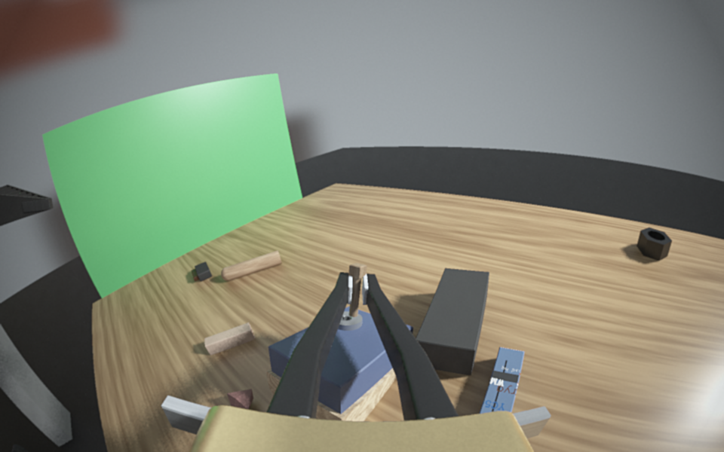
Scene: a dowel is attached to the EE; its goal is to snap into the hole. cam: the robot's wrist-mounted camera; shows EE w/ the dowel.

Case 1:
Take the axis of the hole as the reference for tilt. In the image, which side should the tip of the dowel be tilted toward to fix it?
Right
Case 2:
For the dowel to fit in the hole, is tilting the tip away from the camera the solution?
Yes
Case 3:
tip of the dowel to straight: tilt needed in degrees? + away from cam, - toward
+4°
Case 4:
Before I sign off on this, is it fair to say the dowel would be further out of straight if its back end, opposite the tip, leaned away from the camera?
Yes
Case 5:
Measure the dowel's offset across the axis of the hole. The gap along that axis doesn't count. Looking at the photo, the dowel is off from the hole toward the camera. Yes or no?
Yes
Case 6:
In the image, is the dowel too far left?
No
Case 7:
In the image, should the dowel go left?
Yes
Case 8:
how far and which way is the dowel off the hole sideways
4.2 mm right
